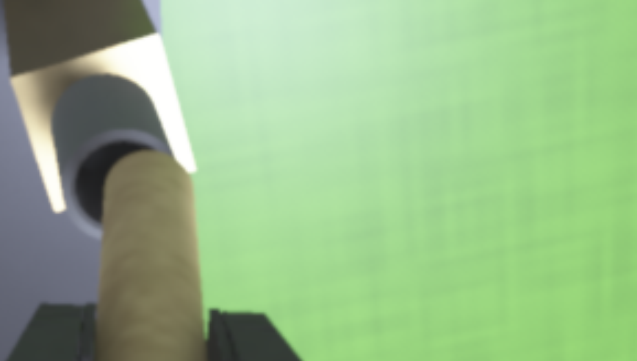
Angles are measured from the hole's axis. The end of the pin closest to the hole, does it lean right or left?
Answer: It leans right.
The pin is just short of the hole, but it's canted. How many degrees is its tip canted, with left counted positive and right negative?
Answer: -7°
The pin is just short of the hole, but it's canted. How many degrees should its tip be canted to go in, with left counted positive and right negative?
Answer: +7°
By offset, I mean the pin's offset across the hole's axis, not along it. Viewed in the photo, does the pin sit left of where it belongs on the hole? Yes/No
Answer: No
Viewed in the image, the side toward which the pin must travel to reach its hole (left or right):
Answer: Left
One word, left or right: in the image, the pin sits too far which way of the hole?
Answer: right
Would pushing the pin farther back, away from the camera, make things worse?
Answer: Yes
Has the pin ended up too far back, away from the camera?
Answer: Yes
